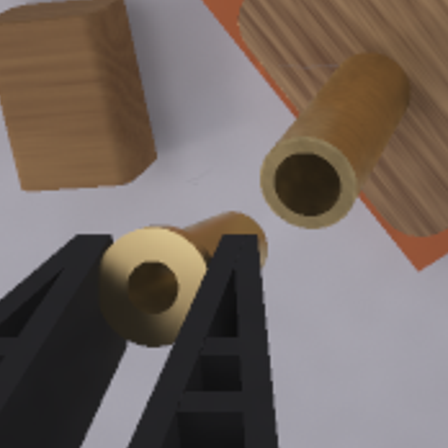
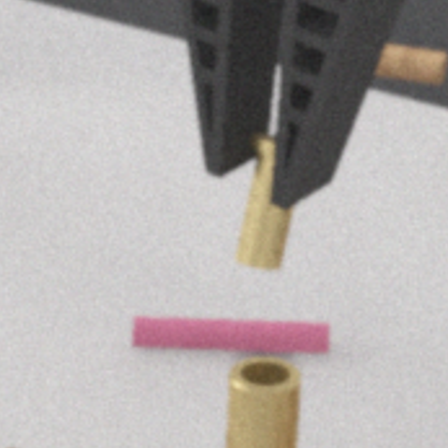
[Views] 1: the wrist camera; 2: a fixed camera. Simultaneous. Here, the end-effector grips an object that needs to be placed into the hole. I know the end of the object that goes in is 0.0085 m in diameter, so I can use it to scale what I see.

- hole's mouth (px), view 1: x=307, y=184
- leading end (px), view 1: x=232, y=248
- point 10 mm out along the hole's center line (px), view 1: x=285, y=216
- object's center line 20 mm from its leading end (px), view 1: x=162, y=282
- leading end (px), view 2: x=257, y=264
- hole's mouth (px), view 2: x=265, y=373
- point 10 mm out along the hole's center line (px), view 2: x=267, y=323
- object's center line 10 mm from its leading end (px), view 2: x=269, y=209
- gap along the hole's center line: 20.4 mm
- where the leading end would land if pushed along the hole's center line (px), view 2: x=252, y=366
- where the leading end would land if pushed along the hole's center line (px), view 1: x=282, y=179

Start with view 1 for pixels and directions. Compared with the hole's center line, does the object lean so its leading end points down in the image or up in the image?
down

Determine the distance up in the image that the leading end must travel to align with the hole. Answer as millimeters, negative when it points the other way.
-0.5

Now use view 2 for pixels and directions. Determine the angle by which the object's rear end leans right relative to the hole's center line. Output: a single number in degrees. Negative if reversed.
+9

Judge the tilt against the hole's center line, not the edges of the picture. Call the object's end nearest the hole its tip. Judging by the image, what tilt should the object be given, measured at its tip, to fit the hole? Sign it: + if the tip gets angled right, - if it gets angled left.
9°
